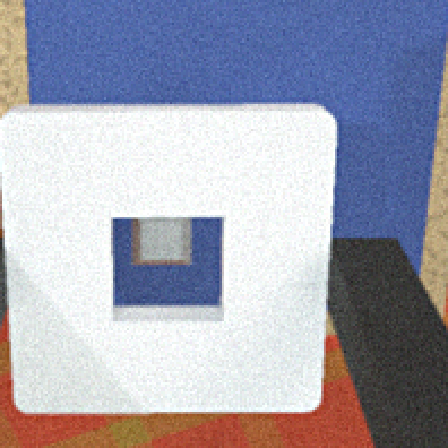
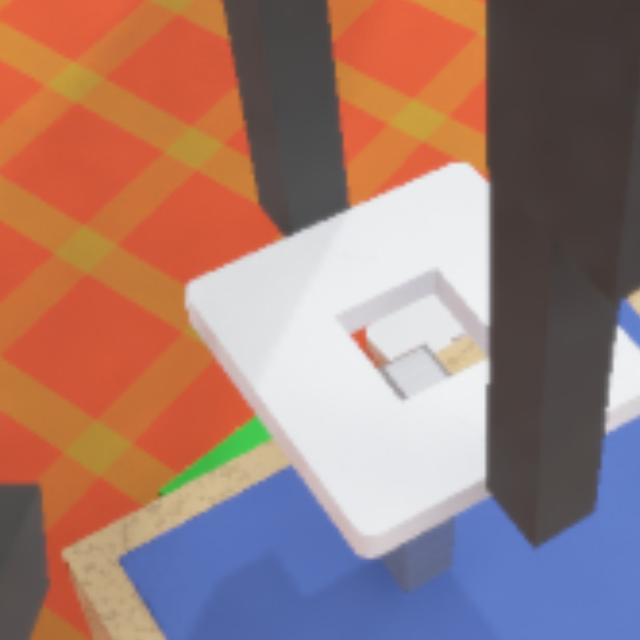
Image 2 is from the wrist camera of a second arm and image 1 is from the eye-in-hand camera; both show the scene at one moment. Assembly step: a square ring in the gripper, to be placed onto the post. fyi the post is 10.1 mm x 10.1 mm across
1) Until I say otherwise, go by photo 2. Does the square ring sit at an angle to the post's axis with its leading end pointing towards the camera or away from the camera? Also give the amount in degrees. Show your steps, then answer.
If it were straight, the square ring would be seen about 36° from end-on
It's seen about 38° from end-on
Its rear end leans 38 - 36 = 2° away from the camera, so its leading end points towards the camera
So: towards, 2°

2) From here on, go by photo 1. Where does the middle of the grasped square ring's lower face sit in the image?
[167, 256]

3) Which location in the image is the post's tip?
[161, 241]

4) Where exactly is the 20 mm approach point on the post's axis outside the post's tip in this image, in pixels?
[161, 294]

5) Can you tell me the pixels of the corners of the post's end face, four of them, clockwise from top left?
[141, 222], [182, 222], [181, 259], [141, 259]

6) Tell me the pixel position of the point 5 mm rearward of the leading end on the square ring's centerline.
[167, 267]

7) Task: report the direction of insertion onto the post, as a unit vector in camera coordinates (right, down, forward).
[0.00, -0.34, 0.94]

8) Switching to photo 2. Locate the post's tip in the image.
[416, 373]

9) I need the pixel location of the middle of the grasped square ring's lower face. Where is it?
[417, 358]

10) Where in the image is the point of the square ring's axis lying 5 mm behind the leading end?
[418, 337]

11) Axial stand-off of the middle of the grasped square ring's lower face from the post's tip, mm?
5.2 mm

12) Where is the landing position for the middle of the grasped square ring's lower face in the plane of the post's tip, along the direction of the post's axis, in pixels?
[416, 379]

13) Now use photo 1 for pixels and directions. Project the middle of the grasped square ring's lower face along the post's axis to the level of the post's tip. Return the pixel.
[167, 243]
